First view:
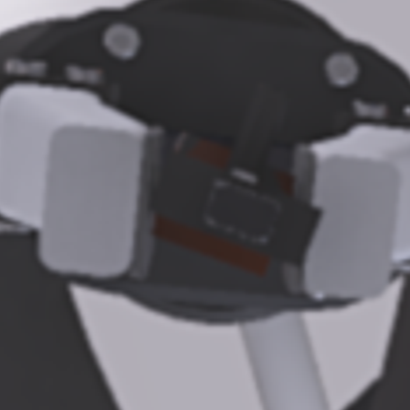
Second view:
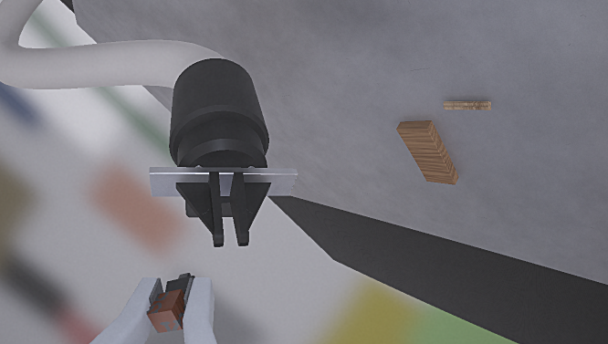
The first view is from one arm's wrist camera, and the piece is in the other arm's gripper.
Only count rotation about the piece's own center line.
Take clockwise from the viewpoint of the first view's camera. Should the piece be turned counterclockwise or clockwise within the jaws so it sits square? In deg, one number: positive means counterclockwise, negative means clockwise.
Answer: 15
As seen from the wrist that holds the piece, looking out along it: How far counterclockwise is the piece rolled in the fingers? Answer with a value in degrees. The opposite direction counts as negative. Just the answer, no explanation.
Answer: 15
